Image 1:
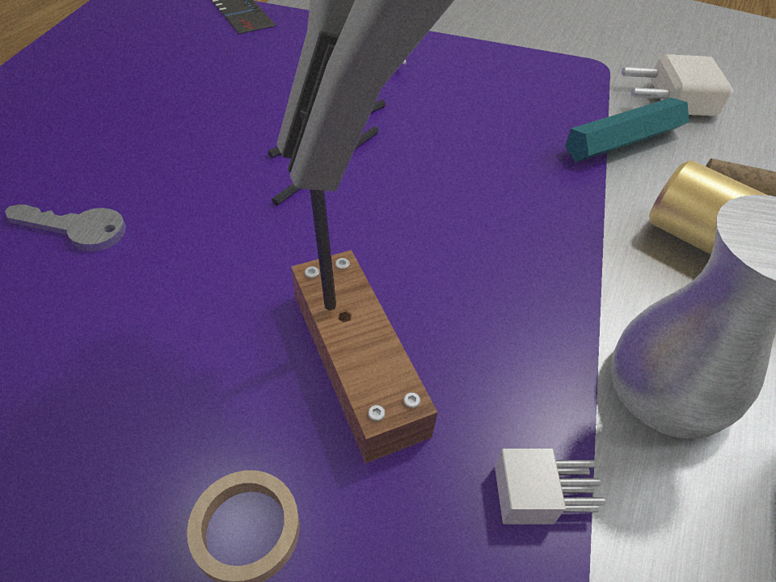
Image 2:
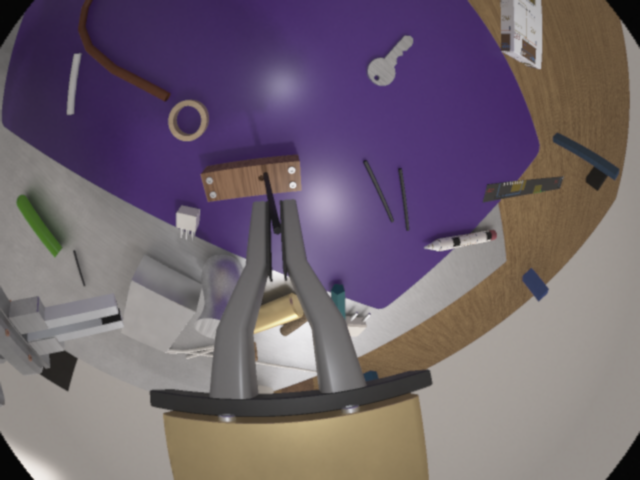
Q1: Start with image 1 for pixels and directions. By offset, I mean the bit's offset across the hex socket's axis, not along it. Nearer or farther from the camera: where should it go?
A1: nearer
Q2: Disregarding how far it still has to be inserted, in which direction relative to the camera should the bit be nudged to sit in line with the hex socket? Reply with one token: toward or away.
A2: toward
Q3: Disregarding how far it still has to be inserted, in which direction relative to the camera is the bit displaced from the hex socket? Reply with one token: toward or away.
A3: away
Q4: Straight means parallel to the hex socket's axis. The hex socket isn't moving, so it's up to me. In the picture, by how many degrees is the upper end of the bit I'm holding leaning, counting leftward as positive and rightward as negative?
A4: 3°
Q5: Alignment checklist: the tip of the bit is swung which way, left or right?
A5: right
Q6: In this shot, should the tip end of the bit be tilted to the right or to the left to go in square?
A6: It should be tilted to the left.
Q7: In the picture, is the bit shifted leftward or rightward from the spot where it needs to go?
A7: It's shifted leftward.
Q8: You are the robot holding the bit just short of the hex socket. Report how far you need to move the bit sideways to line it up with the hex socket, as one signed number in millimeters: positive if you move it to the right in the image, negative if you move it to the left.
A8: +4.1 mm
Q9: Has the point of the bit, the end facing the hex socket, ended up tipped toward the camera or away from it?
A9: Toward the camera
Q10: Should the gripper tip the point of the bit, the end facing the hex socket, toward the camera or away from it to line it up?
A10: Away from it
